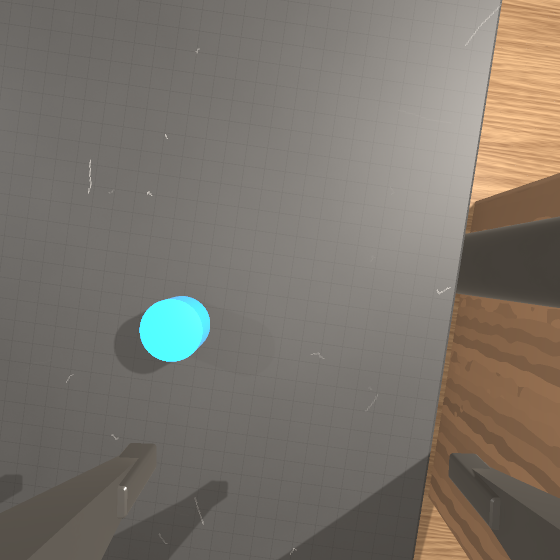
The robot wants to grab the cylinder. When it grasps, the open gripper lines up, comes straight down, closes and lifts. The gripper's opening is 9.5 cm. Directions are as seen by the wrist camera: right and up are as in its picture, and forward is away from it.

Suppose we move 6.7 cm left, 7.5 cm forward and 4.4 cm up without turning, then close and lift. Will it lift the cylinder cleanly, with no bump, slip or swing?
No.

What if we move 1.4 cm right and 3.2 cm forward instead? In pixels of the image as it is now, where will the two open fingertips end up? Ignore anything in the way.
[216, 420] and [448, 427]

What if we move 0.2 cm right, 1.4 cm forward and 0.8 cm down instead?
[175, 462] and [437, 470]

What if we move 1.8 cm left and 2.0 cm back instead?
[68, 489] and [415, 500]

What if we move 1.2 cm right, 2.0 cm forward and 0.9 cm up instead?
[205, 407] and [457, 415]

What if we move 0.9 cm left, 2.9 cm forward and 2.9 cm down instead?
[157, 496] and [394, 504]

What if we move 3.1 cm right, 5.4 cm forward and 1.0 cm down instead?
[261, 425] and [465, 431]

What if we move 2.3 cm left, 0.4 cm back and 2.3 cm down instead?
[79, 534] and [379, 543]
